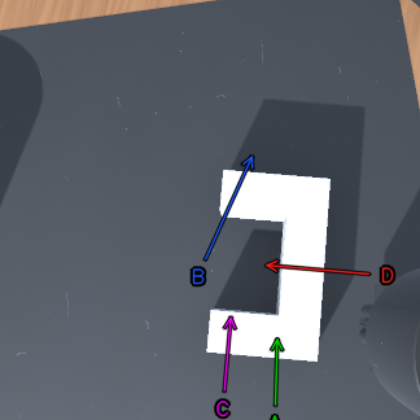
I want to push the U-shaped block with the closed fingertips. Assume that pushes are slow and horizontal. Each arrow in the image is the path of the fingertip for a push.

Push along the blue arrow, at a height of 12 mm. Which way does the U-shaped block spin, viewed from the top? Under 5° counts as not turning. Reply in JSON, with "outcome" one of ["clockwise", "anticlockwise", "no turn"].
{"outcome": "clockwise"}
